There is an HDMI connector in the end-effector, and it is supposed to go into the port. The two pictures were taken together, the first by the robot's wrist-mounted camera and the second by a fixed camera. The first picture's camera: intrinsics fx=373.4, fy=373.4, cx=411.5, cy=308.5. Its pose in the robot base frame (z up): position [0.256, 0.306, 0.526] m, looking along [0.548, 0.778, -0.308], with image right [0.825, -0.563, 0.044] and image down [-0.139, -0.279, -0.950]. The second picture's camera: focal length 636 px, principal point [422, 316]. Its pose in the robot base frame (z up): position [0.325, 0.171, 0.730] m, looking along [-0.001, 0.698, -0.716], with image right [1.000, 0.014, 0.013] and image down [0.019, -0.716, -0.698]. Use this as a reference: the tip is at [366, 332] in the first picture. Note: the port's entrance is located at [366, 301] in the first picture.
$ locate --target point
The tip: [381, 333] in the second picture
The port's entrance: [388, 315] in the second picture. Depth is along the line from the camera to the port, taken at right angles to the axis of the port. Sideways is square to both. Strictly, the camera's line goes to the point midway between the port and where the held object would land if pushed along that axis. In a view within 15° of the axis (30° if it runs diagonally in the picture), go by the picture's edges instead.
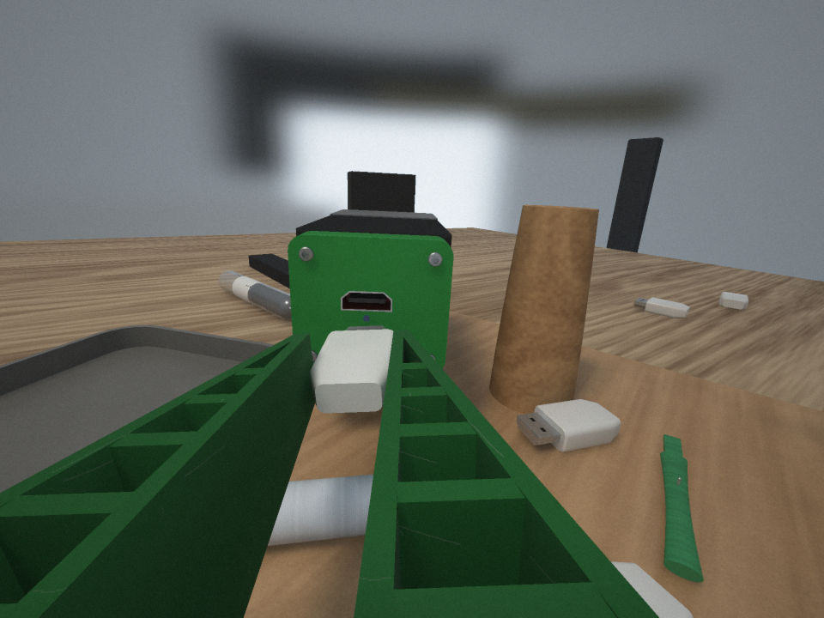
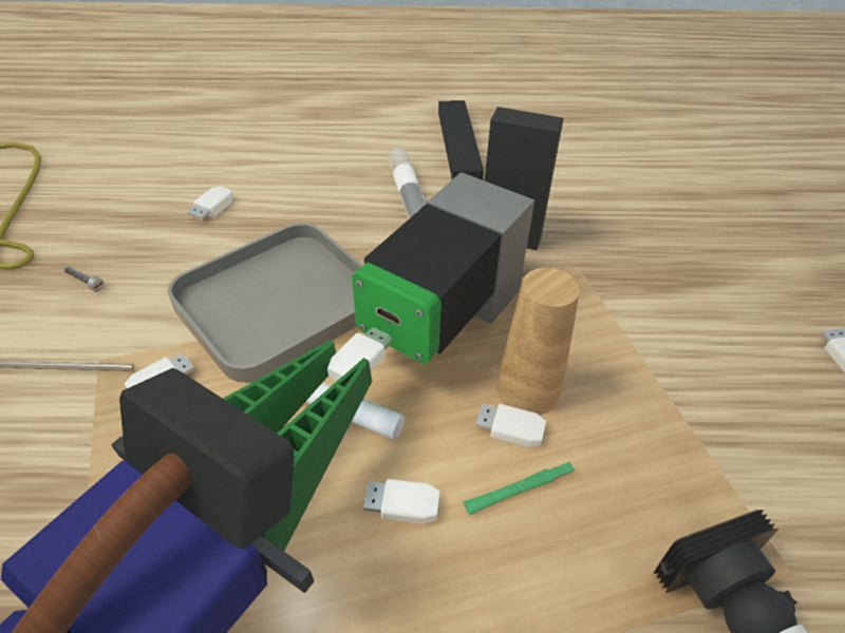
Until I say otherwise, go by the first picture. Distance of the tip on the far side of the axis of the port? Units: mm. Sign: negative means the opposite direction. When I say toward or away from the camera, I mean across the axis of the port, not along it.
7
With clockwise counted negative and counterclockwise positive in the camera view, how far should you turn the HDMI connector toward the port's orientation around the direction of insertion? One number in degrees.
-4.3°
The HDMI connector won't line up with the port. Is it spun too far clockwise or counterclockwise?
It's spun 4.3° too far counterclockwise.
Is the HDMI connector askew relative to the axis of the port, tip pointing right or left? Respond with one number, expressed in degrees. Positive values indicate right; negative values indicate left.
0.1
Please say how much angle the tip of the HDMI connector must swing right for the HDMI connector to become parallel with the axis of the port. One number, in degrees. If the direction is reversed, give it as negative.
-0.1
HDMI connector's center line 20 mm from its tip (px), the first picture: [358, 363]
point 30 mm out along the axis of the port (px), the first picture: [354, 339]
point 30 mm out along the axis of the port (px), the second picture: [352, 351]
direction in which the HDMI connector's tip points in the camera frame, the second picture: [0.56, -0.59, 0.58]
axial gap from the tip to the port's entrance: 7 mm
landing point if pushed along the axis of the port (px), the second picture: [389, 325]
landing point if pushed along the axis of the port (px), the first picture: [368, 324]
